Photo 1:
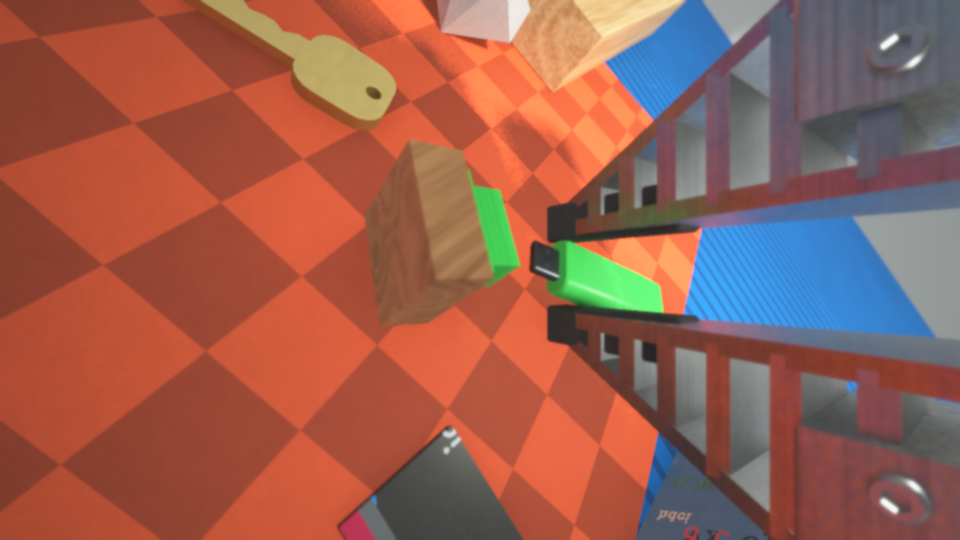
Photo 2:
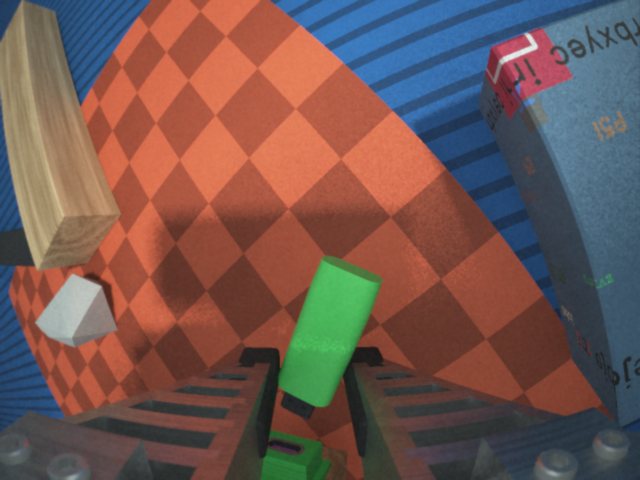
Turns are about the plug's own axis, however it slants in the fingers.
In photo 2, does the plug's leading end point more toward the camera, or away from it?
away

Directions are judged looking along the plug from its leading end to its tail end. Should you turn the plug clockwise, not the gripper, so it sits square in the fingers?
yes

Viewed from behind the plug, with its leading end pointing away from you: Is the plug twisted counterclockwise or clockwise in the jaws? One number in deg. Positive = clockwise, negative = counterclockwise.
21.6
